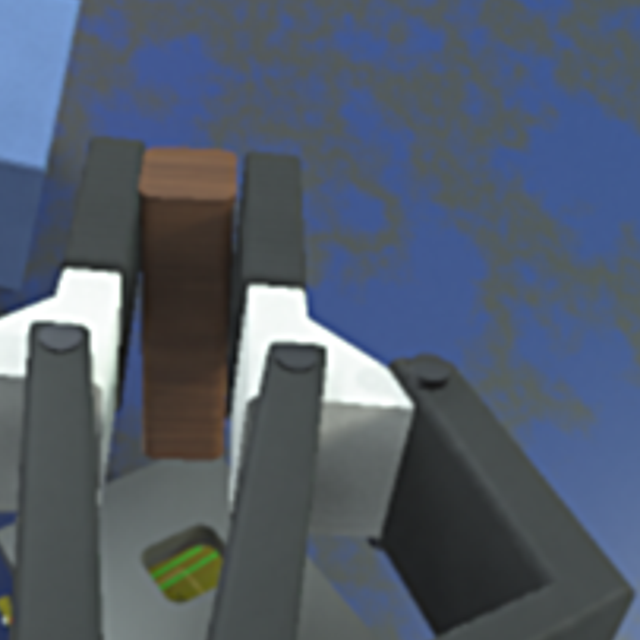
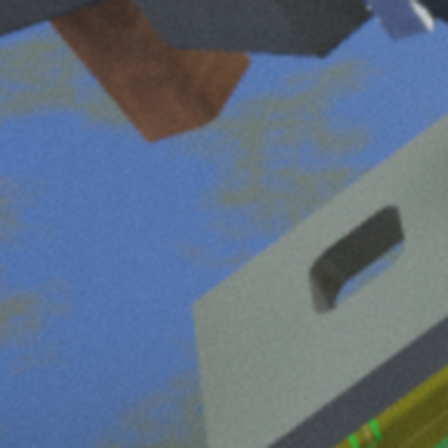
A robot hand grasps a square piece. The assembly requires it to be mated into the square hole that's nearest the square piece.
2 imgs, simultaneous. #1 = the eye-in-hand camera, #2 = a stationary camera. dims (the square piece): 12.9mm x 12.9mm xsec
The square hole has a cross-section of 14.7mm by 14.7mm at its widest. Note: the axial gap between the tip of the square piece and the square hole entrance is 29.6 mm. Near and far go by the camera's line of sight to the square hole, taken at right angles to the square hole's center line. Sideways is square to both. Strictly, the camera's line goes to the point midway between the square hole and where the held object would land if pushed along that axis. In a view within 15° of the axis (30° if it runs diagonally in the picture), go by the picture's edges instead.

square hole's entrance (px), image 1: (190, 562)
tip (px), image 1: (184, 431)
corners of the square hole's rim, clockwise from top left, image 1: (134, 553), (206, 519), (247, 572), (173, 608)
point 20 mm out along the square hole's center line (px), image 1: (183, 481)
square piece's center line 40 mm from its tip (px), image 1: (188, 225)
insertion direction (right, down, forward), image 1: [0.01, 0.80, 0.60]
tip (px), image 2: (198, 100)
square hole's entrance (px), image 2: (356, 259)
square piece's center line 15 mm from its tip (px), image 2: (125, 9)
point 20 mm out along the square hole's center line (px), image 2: (255, 153)
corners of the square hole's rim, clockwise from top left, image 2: (306, 263), (396, 197), (407, 254), (315, 322)
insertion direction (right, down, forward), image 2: [0.60, 0.62, 0.51]
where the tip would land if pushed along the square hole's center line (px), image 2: (349, 258)
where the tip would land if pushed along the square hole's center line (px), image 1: (194, 555)

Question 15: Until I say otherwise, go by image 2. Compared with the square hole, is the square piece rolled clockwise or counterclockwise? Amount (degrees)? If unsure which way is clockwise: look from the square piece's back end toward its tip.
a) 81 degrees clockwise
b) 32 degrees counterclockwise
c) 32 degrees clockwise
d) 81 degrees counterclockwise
c

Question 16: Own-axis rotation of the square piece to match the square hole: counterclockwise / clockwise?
counterclockwise

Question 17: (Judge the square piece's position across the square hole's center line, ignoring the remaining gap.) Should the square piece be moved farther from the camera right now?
No

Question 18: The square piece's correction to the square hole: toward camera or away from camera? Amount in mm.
Toward camera, 1.6 mm.

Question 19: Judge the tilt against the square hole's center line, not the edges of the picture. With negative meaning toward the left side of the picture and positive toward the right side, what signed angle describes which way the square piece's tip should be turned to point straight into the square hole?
+4°

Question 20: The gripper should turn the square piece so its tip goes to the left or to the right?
So the tip goes to the right.

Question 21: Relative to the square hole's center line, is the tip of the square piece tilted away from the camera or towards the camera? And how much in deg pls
towards, 2 degrees

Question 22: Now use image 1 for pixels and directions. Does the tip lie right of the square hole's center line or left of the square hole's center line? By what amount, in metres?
right, 0.0008 m

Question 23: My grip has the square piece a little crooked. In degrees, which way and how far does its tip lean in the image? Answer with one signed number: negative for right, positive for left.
4°

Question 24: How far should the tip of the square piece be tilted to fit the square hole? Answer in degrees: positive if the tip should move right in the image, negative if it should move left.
+4°
